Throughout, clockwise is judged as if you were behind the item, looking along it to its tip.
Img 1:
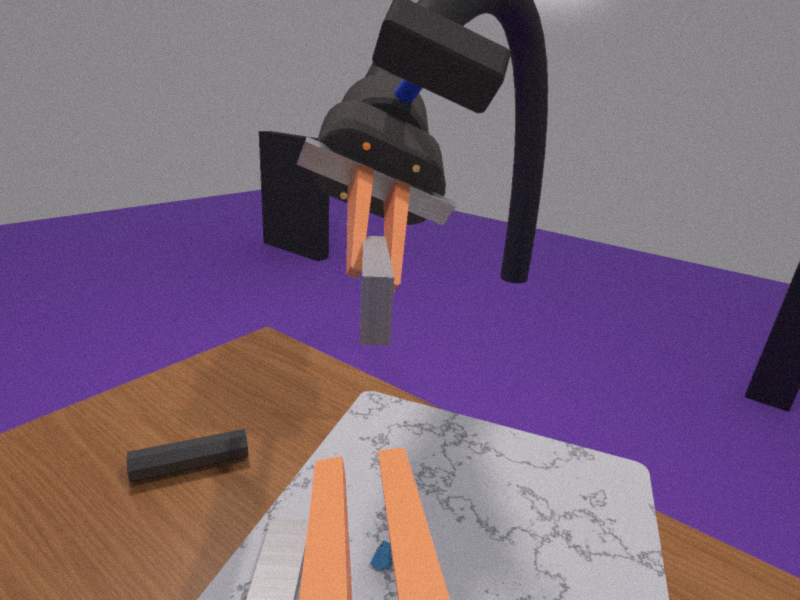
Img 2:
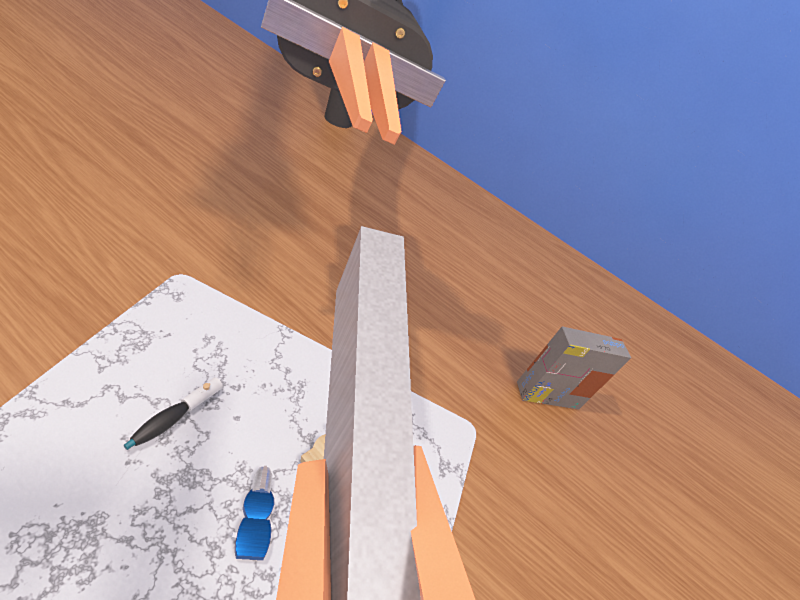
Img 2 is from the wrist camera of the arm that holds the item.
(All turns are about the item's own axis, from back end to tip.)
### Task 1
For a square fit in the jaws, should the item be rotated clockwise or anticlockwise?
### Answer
anticlockwise
